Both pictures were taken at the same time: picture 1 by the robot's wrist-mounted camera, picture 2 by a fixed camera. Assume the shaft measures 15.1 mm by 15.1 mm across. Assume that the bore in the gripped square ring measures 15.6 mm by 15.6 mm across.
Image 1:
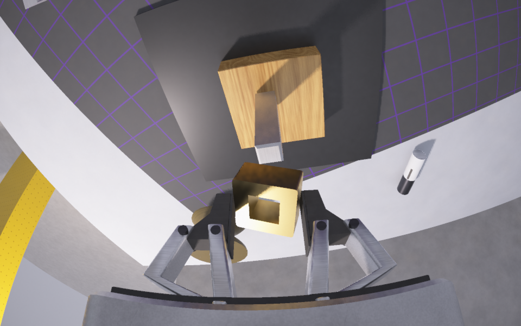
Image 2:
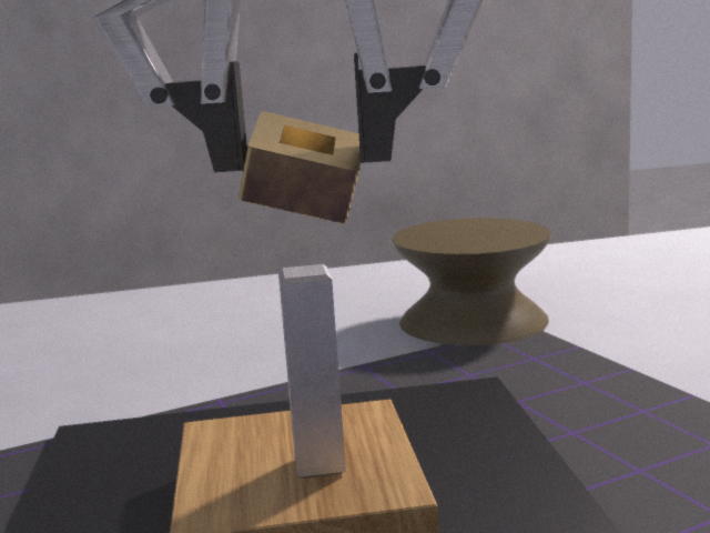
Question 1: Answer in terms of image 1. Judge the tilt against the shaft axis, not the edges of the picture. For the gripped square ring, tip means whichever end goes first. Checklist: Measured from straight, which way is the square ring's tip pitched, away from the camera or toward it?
The tip is pitched 14° away from the camera.
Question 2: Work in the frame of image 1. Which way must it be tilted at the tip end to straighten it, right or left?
left
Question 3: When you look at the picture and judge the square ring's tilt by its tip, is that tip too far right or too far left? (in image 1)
The tip is too far right.
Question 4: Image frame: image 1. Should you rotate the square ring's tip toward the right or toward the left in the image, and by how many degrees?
Toward the left, 17°
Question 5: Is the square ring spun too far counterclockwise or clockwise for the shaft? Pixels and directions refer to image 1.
Clockwise
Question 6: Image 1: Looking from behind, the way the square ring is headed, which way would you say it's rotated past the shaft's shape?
Clockwise.
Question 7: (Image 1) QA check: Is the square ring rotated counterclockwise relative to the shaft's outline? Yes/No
No
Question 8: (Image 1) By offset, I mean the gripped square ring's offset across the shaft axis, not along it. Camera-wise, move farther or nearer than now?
Nearer
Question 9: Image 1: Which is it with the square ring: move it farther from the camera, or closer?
Move it closer to the camera, 4.3 mm.
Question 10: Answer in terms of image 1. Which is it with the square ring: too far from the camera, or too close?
Too far from the camera, 4.3 mm.
